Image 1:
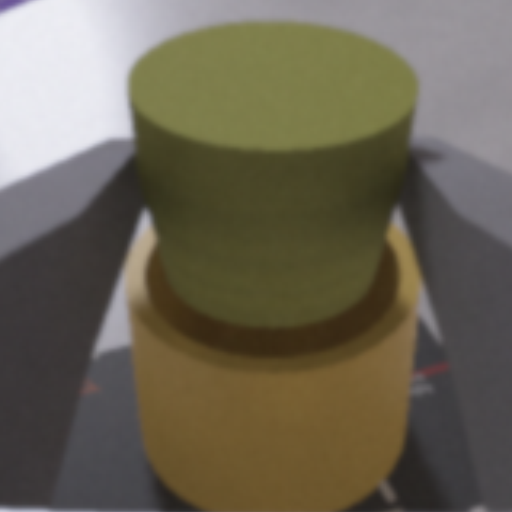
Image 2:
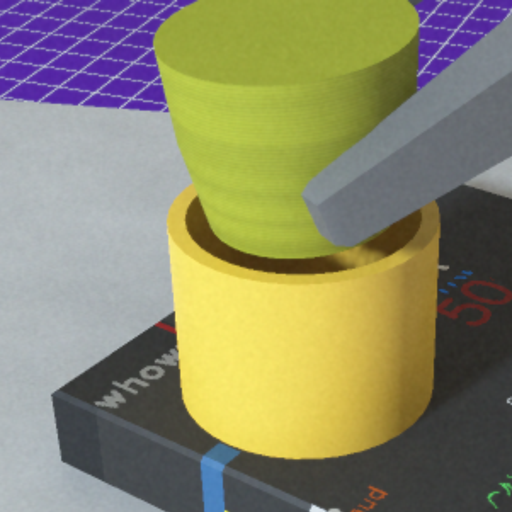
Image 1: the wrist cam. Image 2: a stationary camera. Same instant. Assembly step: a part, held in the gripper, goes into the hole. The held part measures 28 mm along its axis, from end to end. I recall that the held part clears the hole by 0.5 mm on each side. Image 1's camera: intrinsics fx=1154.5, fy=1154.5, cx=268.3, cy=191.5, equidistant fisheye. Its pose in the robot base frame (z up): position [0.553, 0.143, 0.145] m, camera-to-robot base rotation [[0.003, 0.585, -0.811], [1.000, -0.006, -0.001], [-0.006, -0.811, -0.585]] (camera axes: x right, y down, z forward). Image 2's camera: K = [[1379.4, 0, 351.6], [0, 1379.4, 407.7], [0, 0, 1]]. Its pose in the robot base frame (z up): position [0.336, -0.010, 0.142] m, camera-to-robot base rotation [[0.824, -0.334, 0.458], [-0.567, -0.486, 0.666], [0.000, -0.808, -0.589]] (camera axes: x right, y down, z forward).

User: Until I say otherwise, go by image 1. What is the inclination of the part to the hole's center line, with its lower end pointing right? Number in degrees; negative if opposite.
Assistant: -1.0

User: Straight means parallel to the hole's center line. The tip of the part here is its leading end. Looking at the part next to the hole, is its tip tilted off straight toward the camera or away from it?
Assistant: Its tip is tilted off toward the camera.

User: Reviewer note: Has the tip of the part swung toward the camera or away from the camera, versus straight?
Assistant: The tip has swung 4.2° toward the camera.

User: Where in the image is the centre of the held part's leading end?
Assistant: [269, 262]

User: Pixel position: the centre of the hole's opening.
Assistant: [272, 269]

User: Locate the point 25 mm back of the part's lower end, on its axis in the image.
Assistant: [272, 96]

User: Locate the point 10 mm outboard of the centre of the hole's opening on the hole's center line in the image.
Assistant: [272, 209]

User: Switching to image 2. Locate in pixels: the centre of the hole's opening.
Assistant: [303, 214]

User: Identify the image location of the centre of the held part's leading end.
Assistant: [304, 207]

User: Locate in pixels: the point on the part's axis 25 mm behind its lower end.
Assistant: [287, 46]

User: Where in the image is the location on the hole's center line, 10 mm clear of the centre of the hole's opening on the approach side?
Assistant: [302, 152]

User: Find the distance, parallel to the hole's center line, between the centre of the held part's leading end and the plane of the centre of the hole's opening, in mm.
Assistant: 1 mm

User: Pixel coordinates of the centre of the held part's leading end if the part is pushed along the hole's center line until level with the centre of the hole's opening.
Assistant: [304, 215]

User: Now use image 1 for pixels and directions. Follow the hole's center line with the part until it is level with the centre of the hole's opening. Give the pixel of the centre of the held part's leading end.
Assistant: [269, 269]
